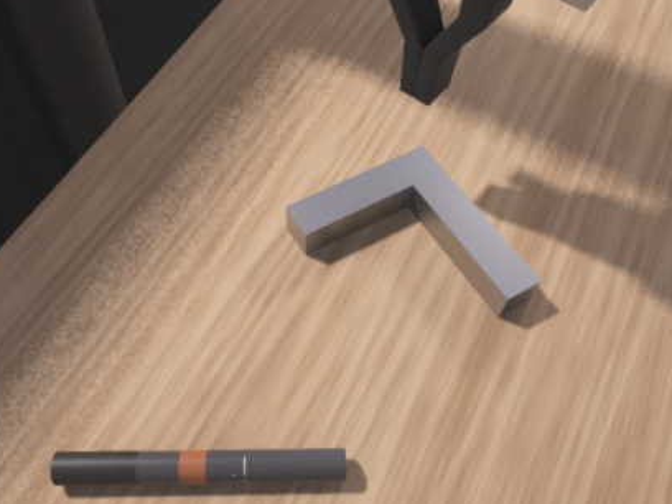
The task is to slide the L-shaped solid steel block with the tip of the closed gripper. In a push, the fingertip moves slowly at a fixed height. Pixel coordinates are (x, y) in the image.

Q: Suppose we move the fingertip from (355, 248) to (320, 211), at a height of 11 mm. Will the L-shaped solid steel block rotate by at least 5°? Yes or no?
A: Yes
